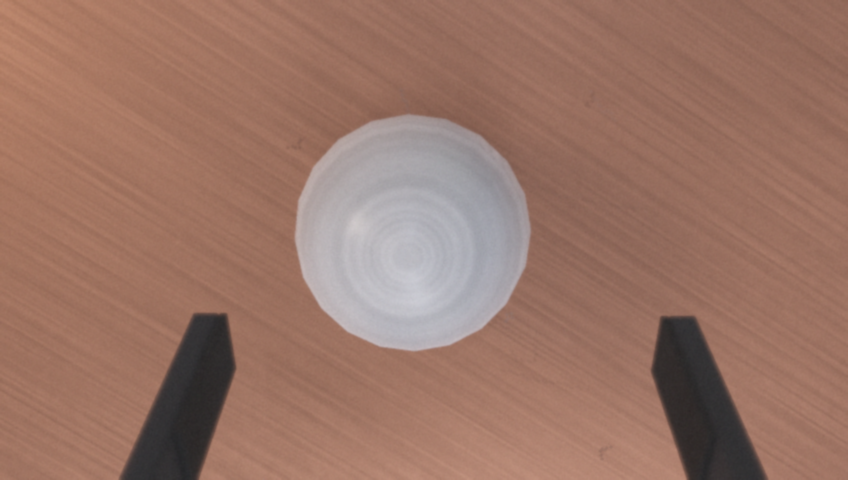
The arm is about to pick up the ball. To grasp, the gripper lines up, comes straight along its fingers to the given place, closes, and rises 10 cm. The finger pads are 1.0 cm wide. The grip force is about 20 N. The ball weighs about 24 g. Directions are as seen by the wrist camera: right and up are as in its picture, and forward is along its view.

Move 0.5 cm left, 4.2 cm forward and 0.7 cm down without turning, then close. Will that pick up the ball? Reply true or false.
false

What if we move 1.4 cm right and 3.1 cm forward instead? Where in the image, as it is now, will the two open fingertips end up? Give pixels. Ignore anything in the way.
(348, 320) and (684, 322)
